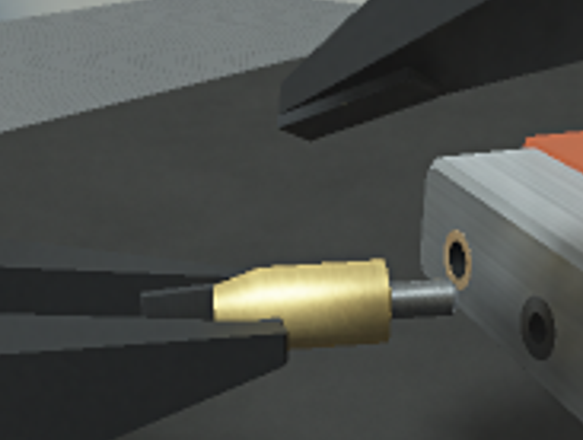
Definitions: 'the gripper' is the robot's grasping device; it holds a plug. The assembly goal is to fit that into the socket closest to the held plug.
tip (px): (455, 296)
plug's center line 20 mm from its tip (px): (324, 305)
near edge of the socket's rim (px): (466, 258)
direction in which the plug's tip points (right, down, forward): [0.99, -0.08, 0.08]
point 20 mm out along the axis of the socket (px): (337, 277)
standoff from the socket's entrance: 3 mm
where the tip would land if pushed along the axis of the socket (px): (474, 293)
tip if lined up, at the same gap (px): (438, 262)
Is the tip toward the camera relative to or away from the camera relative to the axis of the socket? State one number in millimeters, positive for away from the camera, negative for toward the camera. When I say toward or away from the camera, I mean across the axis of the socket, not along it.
-4
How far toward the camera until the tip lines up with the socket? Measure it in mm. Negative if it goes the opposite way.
-4
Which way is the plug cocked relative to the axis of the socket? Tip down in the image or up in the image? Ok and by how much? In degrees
4° down
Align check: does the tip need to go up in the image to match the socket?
yes
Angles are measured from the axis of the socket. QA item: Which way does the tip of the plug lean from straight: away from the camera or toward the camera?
The tip leans 12° toward the camera.
